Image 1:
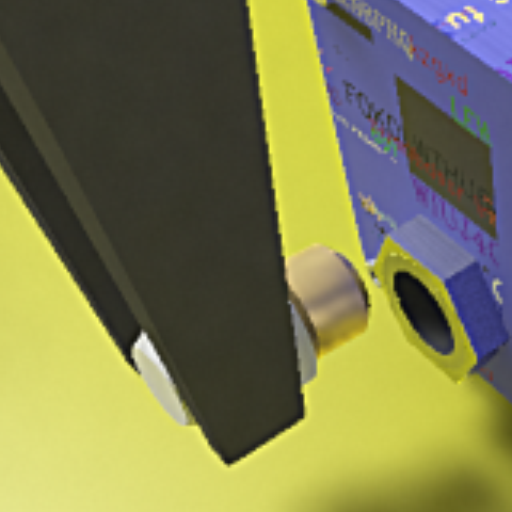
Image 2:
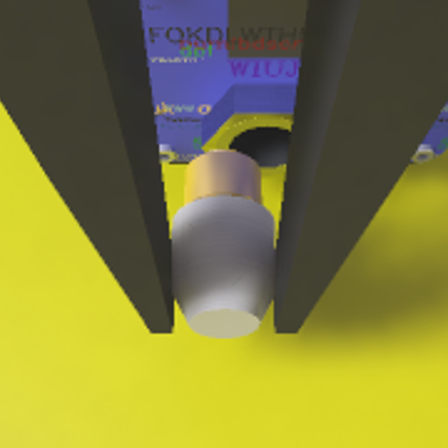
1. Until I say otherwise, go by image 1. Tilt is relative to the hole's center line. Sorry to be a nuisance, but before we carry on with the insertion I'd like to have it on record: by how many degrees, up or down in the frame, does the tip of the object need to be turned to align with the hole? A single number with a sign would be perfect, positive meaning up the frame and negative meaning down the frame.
+2.9°
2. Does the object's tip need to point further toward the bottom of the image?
No
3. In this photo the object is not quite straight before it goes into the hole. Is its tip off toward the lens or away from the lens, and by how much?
Away from the lens, 4.0°
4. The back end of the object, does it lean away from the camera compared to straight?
No
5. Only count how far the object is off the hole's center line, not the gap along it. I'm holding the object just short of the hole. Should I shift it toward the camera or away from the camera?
I should shift it toward the camera.
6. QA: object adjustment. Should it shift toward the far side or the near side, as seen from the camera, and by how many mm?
Near side, 2.3 mm
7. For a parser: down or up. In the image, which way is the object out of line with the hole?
up
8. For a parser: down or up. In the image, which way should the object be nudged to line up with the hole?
down
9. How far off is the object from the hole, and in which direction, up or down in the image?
10.0 mm up
